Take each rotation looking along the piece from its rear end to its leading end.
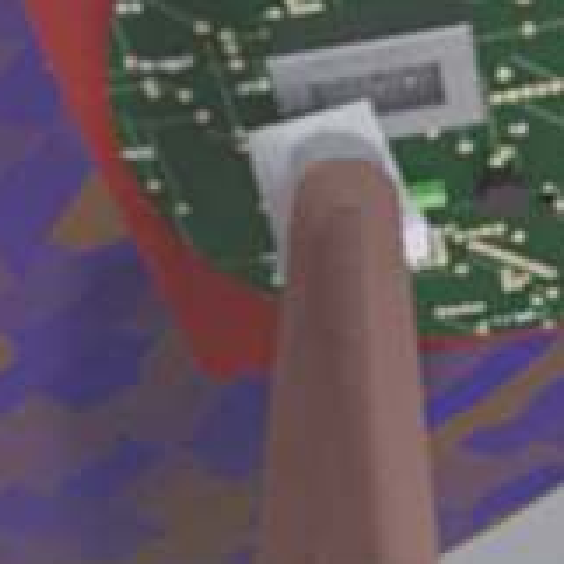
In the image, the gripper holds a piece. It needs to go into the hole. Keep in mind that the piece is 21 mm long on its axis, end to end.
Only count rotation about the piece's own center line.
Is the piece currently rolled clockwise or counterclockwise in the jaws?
counterclockwise
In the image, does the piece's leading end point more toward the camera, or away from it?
away
